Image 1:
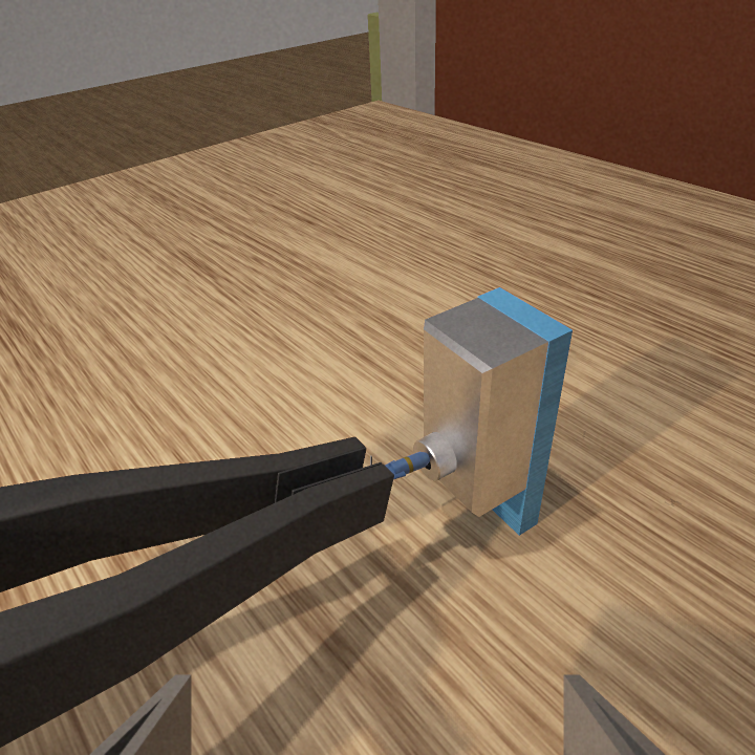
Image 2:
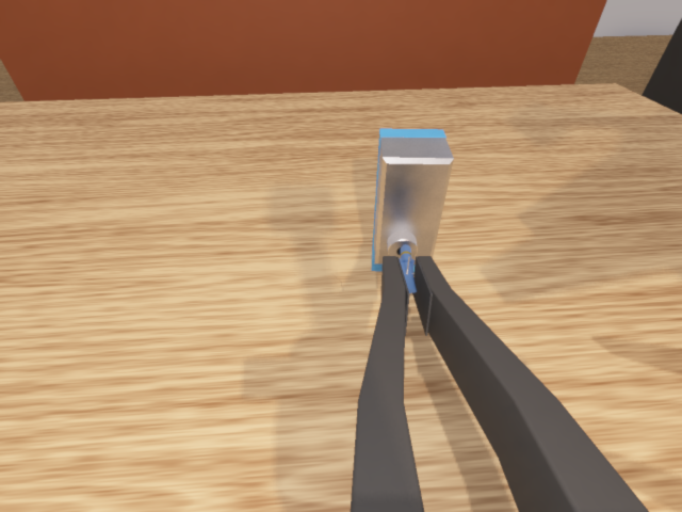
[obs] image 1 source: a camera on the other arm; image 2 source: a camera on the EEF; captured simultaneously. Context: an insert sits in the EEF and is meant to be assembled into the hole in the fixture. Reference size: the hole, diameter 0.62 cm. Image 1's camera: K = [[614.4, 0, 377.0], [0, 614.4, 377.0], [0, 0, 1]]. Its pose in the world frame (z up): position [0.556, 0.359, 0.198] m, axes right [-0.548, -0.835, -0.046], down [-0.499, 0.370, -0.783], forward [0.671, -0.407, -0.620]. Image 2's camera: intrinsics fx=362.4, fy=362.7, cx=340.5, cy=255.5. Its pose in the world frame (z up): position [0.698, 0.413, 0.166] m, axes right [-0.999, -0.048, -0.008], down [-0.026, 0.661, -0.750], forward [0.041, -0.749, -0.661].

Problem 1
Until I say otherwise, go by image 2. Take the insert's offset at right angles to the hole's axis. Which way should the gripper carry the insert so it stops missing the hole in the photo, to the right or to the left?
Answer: It should carry it to the left.
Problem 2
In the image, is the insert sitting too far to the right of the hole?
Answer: Yes
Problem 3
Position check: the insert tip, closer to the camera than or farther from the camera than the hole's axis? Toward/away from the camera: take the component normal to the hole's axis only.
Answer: closer
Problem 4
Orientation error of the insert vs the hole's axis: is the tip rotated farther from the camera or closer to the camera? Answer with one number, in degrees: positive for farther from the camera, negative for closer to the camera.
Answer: +5
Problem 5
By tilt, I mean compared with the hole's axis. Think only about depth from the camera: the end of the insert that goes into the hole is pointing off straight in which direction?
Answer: Away from the camera
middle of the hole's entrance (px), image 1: [425, 461]
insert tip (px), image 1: [426, 457]
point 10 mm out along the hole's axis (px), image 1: [401, 473]
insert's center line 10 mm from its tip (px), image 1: [401, 467]
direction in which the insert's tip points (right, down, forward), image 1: [0.87, -0.28, 0.40]
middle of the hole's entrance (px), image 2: [402, 251]
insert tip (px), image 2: [405, 247]
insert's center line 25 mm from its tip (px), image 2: [406, 279]
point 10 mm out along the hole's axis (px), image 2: [404, 264]
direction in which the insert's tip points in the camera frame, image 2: [0.12, -0.60, 0.79]
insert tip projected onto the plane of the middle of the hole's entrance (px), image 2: [405, 246]
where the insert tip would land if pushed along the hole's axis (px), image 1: [427, 457]
